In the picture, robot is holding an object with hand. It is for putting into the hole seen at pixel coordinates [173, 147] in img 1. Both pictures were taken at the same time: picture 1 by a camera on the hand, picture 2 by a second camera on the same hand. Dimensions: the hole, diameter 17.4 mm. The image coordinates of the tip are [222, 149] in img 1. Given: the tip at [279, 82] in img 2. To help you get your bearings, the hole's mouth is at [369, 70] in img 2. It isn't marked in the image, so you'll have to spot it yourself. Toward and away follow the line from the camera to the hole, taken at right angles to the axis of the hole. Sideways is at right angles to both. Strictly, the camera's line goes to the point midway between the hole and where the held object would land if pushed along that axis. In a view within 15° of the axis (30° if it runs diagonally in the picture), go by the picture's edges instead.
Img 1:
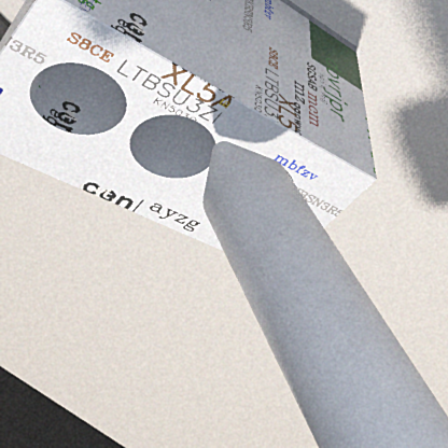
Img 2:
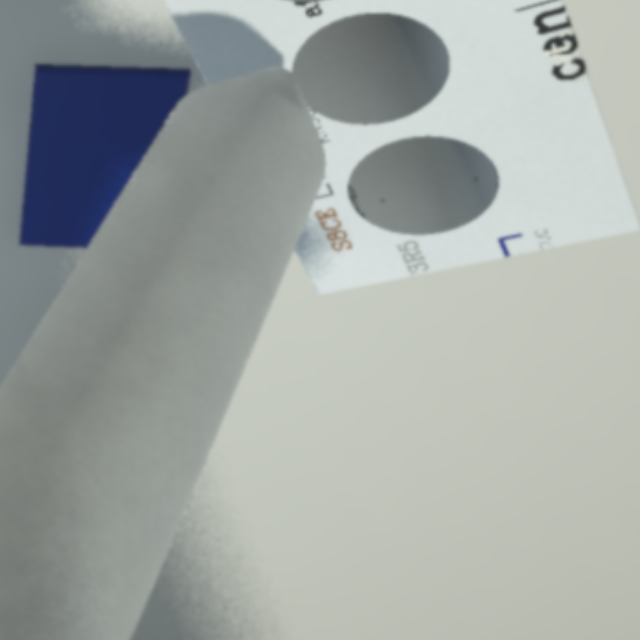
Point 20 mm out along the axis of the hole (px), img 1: [161, 214]
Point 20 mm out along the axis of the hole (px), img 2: [400, 189]
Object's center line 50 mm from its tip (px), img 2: [135, 359]
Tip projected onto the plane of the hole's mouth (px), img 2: [274, 55]
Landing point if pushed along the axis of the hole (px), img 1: [223, 134]
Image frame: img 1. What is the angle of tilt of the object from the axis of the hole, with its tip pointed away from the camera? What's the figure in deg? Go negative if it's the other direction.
7
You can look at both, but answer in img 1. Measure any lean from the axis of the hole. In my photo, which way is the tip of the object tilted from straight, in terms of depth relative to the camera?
Away from the camera
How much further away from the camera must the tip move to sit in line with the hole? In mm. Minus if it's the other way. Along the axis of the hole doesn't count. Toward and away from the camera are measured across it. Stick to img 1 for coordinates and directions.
5.3
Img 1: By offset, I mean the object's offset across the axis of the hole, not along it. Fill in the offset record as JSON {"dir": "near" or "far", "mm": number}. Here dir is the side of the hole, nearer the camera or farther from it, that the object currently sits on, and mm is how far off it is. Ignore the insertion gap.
{"dir": "near", "mm": 5.3}
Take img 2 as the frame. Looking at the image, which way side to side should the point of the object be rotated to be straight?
Left
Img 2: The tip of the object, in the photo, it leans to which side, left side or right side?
right
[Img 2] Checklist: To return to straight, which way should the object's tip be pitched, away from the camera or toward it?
The tip should be pitched 13° toward the camera.
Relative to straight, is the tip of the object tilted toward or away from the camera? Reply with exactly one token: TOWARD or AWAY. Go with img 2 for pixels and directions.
AWAY
